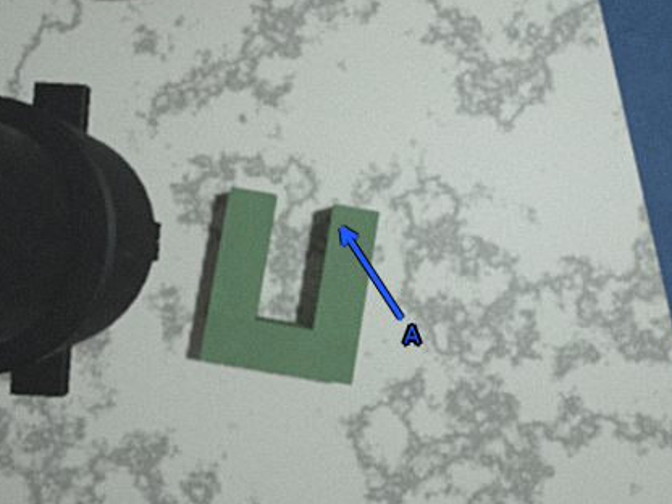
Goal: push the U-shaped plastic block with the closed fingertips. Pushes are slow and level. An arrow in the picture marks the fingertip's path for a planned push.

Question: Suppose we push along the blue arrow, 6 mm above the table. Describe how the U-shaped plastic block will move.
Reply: It slides, and turns counterclockwise by about 20° (seen from above).
